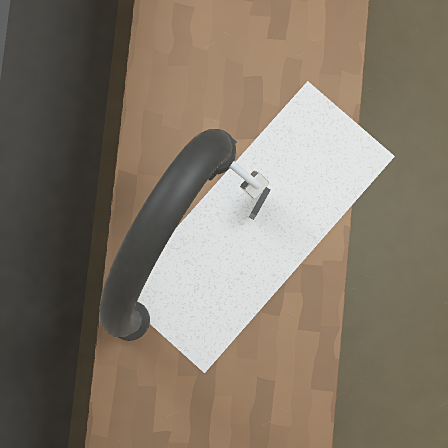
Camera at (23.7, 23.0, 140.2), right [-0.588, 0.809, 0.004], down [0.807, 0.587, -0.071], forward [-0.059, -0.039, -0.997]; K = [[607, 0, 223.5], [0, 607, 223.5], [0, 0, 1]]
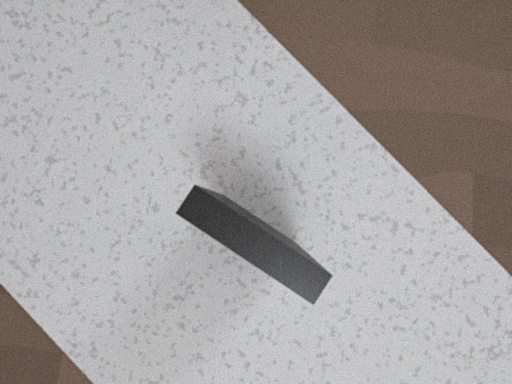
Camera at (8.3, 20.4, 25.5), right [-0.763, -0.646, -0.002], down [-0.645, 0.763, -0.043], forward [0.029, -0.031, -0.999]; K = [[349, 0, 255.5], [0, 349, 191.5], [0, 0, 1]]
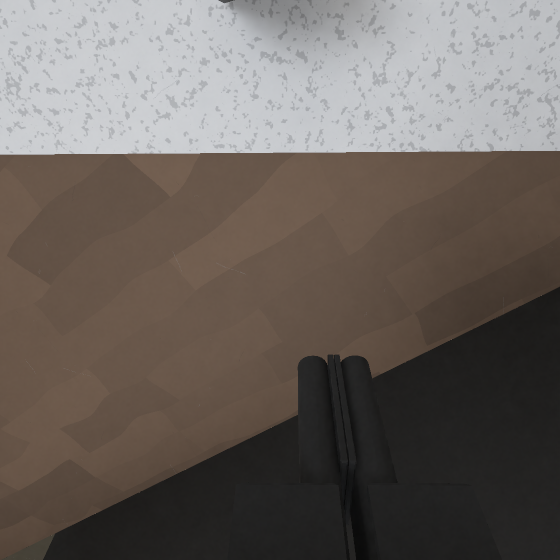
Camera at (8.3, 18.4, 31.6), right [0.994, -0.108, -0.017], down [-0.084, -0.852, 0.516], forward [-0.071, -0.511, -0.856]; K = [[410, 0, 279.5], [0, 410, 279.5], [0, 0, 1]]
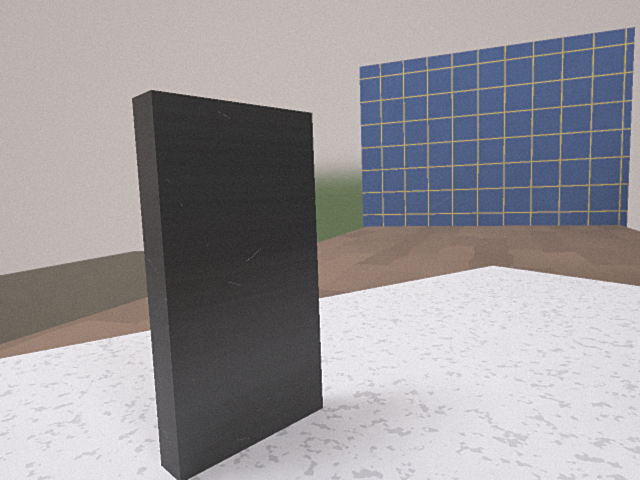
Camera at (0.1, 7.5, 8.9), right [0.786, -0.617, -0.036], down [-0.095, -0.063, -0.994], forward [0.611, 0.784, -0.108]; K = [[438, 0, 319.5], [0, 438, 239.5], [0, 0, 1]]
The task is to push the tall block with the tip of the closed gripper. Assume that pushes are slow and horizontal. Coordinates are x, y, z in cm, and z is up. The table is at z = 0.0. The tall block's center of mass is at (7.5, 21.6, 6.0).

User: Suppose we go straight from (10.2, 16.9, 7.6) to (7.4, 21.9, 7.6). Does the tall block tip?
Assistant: Yes.
